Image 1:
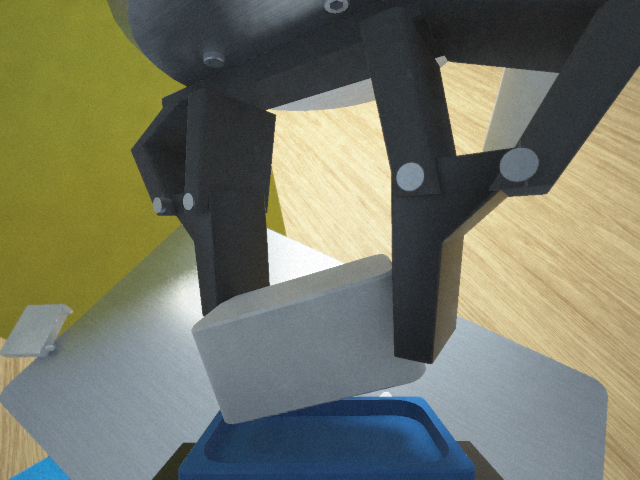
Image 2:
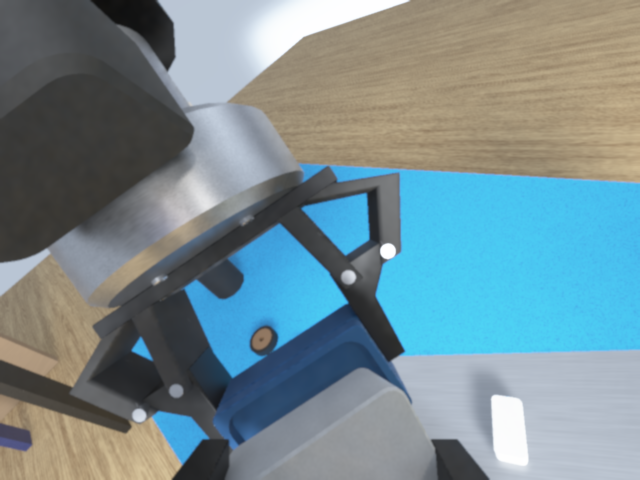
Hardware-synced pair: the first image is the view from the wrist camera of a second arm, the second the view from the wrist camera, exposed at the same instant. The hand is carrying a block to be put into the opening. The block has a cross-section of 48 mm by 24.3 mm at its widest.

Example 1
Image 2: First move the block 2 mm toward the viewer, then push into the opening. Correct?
No. Swing the block's tail end 9 degrees to the left and 17 degrees away from the viewer, pivoting on its leading end. Turn it 7 degrees anticlockwise, as seen from its tail end. Then make that move, and guide it straight in.
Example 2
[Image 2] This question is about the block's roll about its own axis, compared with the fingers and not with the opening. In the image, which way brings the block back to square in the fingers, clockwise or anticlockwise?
clockwise
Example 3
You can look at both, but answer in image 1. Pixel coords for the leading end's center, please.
(325, 375)
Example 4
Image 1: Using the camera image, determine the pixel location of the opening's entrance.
(325, 425)
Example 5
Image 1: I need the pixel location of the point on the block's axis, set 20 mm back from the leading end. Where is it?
(300, 301)
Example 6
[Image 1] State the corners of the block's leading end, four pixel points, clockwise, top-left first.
(253, 372), (408, 332), (427, 379), (222, 427)
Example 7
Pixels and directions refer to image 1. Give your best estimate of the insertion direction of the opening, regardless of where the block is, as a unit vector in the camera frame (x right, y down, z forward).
[0.01, 1.00, -0.07]
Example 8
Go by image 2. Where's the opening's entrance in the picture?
(313, 412)
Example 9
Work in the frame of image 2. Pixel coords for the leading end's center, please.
(318, 444)
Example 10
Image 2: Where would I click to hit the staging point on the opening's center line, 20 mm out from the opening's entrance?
(313, 463)
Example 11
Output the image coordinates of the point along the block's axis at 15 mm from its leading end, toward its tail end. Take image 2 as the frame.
(329, 471)
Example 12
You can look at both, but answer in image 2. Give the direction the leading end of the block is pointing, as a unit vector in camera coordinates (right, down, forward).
[-0.18, 0.19, 0.97]
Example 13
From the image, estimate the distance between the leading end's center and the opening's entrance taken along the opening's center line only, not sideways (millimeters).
11 mm
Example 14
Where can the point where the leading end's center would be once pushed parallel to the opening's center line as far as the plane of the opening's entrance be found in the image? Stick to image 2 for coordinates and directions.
(317, 419)
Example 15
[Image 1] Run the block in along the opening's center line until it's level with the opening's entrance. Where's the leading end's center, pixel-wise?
(325, 420)
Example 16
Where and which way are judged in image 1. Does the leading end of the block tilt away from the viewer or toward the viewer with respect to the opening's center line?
Away
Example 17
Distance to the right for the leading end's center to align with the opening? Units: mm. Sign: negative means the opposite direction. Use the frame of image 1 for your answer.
0
